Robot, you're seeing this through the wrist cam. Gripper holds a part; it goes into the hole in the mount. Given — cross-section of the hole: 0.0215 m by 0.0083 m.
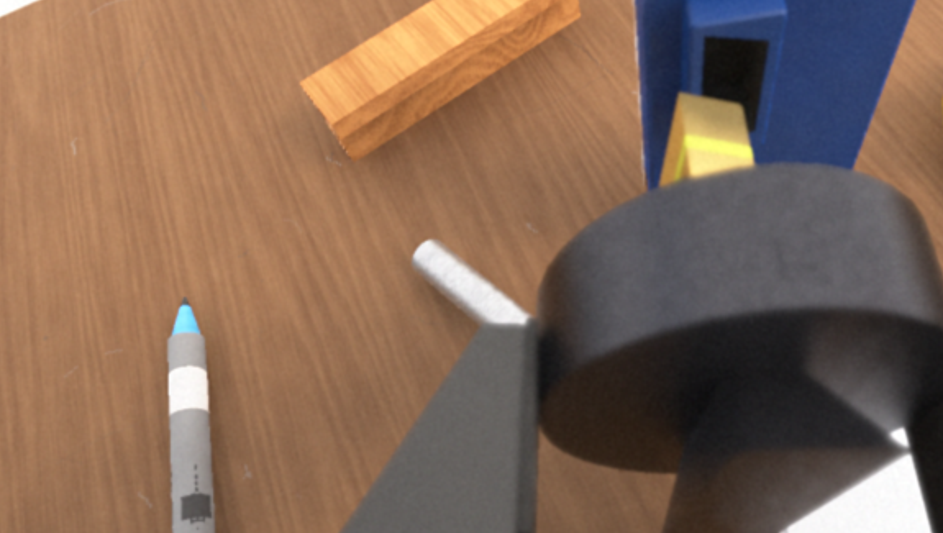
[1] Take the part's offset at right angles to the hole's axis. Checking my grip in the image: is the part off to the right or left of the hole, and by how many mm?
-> Left, 5.9 mm
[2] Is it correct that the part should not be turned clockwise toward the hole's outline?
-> Yes
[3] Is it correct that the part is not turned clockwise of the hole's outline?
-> No
